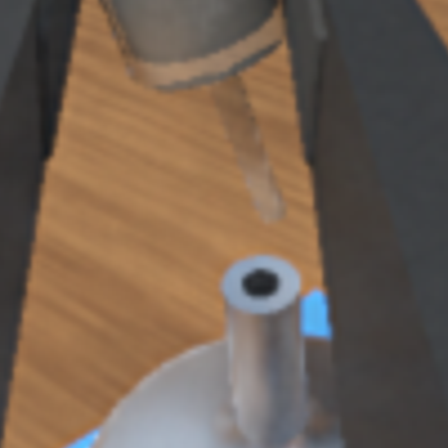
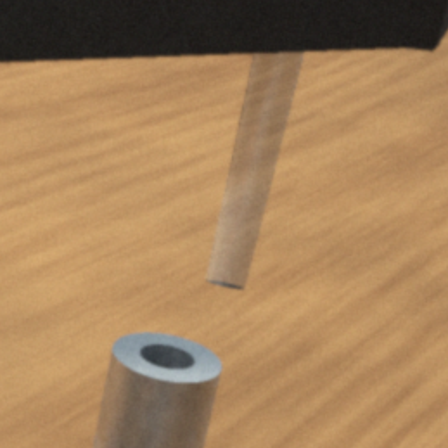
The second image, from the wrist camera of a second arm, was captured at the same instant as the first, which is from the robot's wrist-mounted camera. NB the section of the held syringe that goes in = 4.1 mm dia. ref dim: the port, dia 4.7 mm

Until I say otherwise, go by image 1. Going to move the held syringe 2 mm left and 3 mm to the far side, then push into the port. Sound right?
No. That move goes the wrong way. Swing the held syringe's top 14° right and 5° to the near side, pivoting on its tip. Shift the held syringe 2 mm left and 3 mm to the near side. Then guide it straight in.
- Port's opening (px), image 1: (261, 283)
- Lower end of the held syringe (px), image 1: (272, 213)
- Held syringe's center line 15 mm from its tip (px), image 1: (234, 107)
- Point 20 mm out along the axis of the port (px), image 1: (250, 146)
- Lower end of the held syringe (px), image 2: (225, 284)
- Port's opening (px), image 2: (167, 356)
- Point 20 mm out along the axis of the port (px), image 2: (214, 131)
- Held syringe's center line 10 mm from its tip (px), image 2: (252, 165)
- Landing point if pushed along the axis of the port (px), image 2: (206, 370)
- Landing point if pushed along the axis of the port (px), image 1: (276, 264)
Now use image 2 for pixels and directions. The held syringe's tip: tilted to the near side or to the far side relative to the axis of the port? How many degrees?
15° to the near side
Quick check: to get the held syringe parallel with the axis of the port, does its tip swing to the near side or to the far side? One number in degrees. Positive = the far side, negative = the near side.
15
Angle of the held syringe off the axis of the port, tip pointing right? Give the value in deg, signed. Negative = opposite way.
-1
